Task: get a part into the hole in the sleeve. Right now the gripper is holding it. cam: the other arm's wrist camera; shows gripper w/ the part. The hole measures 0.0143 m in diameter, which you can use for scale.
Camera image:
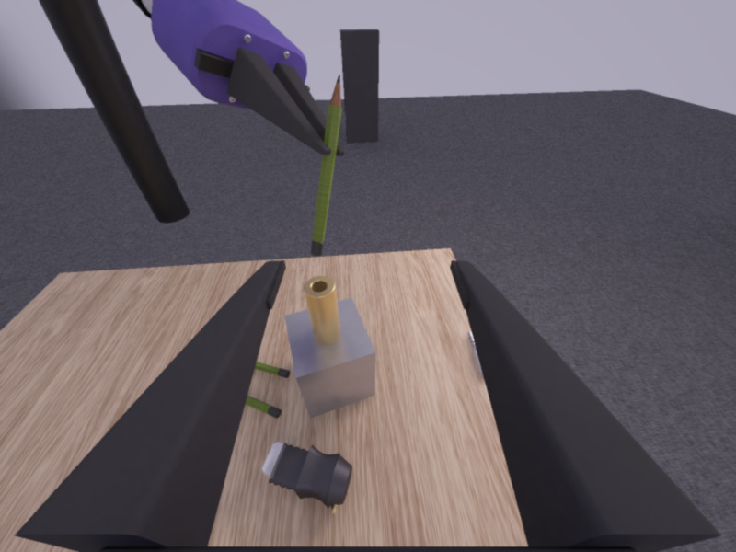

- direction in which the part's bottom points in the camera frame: [-0.19, 0.89, 0.42]
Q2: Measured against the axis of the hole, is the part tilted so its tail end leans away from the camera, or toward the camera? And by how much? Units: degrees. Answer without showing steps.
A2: away, 13°
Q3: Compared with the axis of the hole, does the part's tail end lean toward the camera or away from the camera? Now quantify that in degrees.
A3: away, 13°
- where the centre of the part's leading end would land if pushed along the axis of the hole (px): [320, 281]
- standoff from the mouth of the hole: 3.08 cm
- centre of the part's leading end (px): [316, 254]
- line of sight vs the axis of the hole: 46°
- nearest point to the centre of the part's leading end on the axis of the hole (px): [314, 258]
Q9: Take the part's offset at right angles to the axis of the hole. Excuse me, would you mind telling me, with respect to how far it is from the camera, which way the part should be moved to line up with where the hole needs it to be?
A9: Nearer the camera
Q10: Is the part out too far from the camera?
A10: Yes
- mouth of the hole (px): [319, 286]
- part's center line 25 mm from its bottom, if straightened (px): [312, 228]
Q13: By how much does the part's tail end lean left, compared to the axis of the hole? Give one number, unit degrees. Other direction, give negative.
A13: -15
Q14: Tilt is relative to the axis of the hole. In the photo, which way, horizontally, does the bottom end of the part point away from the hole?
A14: Left
